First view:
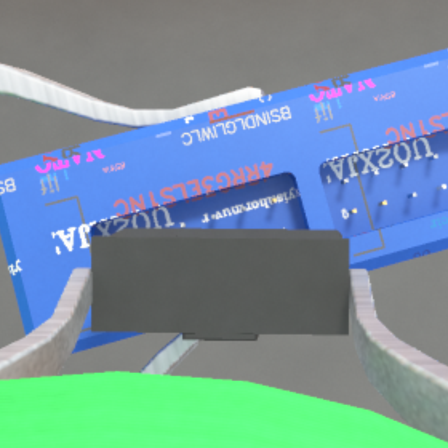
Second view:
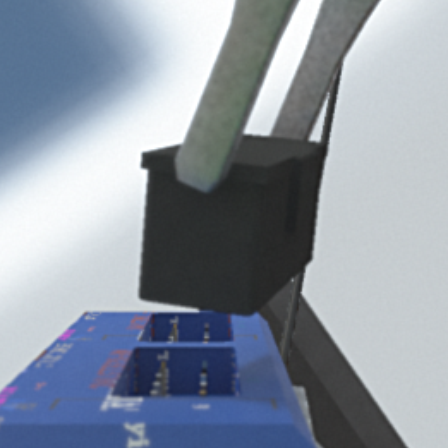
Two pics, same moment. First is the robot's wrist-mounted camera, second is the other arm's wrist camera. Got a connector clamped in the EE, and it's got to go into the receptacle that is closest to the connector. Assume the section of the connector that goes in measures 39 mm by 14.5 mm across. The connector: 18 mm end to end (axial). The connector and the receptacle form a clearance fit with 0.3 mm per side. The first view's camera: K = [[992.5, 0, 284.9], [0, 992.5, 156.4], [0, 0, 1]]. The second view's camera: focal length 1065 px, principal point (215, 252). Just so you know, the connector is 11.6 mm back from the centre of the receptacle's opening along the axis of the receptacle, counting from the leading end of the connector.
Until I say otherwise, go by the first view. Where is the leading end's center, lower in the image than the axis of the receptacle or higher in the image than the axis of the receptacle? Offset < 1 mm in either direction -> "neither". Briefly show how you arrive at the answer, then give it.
Leading end at (230, 269), receptacle at (201, 236)
Gap along the axis ≈ 11.6 mm
Pushed straight in, it lands at (229, 268)
Its miss has a component of 32.5 px down in the image
Scale that way ≈ 5.39 px/mm
Offset = 32.5 / 5.39 = 6.0 mm
Answer: lower

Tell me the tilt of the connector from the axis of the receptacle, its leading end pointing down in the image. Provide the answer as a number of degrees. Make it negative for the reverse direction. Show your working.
Leading end at (230, 269)
10 mm back along its center line: (224, 278)
If it were straight, that would be at (231, 271)
The difference has a component of 7.2 px down in the image
At about 6.12 px/mm, that's 7.2 / 6.12 = 1.2 mm
Its tail end leans asin(1.2 / 10) = 7° that way, so its leading end points up in the image
Answer: -7

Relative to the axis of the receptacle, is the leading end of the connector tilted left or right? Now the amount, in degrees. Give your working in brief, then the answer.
Leading end at (230, 269)
10 mm back along its center line: (224, 278)
If it were straight, that would be at (231, 271)
The difference has a component of 6.6 px left
At about 6.09 px/mm, that's 6.6 / 6.09 = 1.1 mm
Its tail end leans asin(1.1 / 10) = 6° that way, so its leading end points right
Answer: right, 6°

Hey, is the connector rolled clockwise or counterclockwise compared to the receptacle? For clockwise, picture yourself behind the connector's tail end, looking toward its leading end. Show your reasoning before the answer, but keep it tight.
Across its leading end, its midline runs from (119, 268) to (342, 271)
Matched to the receptacle, that would run from (123, 298) to (338, 241)
So it's rolled about 15° clockwise
Answer: clockwise
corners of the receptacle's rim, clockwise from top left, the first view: (87, 224), (293, 169), (314, 247), (108, 303)
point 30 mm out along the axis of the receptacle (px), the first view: (198, 233)
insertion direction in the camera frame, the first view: [-0.07, 0.09, 0.99]
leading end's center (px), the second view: (234, 278)
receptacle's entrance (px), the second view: (180, 368)
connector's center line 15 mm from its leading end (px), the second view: (244, 167)
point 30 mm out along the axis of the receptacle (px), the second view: (180, 139)
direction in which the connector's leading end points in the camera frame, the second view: [-0.09, 0.98, 0.19]
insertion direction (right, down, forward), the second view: [0.00, 1.00, 0.06]
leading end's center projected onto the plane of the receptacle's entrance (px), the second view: (234, 364)

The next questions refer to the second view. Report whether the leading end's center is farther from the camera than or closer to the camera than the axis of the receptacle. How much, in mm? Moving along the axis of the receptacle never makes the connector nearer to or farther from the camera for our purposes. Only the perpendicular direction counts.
farther, 3.4 mm

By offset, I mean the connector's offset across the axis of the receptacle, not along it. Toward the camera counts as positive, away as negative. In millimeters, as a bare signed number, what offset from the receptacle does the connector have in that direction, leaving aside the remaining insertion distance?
-3.4

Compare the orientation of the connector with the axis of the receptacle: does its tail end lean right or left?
right

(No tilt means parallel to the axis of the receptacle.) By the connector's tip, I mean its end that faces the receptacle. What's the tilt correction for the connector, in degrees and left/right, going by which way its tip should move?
5° right
